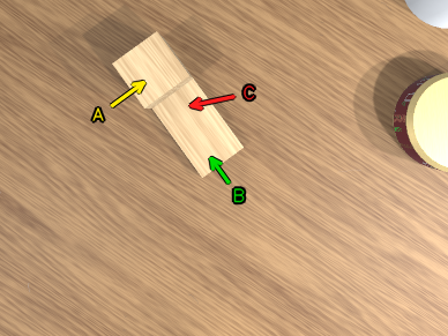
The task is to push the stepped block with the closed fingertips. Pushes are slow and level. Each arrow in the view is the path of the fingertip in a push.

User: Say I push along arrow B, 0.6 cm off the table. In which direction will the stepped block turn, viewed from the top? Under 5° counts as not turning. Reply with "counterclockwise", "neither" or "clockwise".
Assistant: neither
